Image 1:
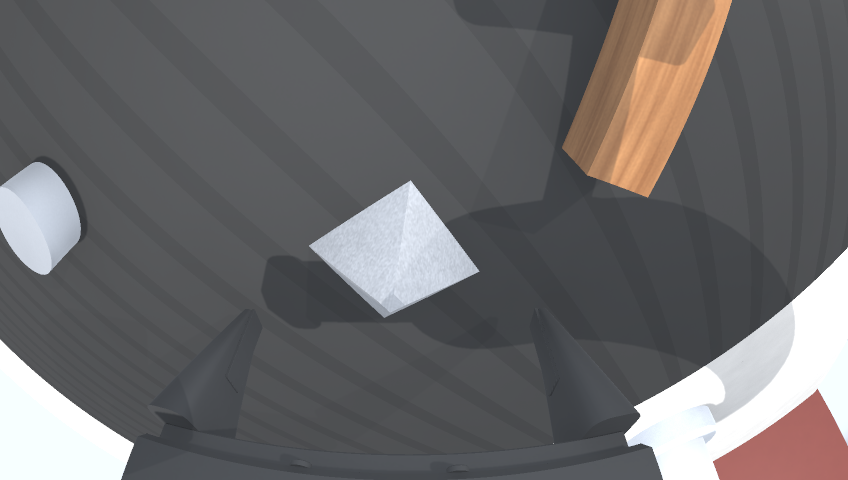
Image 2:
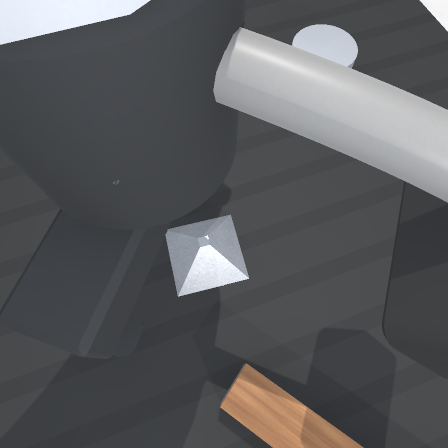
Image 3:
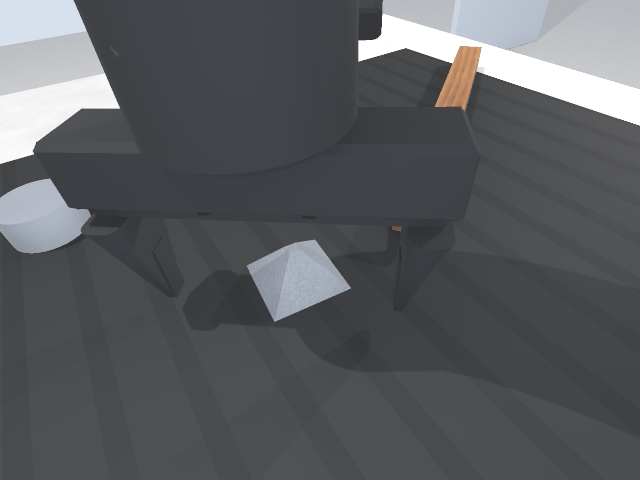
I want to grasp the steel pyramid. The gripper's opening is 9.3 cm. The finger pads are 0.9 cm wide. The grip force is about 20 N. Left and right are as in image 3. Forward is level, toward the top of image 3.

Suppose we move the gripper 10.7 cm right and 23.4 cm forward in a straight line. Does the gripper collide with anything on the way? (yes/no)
yes
